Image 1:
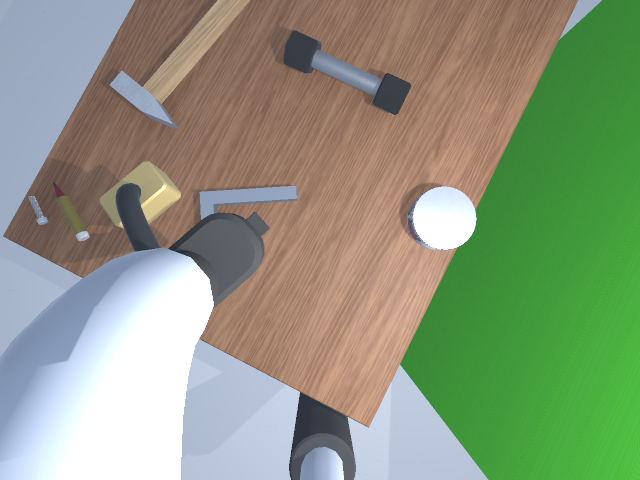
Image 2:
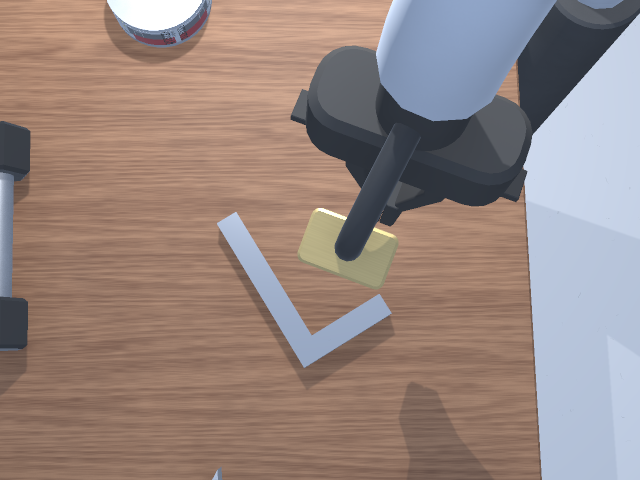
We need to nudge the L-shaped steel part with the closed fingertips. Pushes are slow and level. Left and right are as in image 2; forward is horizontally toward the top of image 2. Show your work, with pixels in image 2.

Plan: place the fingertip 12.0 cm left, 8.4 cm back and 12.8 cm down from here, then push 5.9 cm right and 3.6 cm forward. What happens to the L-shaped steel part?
Center of mass: (295, 301)
Path: (222, 344) to (297, 298)
Looking along the push, its line passes 0.1 cm left of the center of mass.
That leaves almost no lever to turn it.
Answer: It slides along with almost no turn.
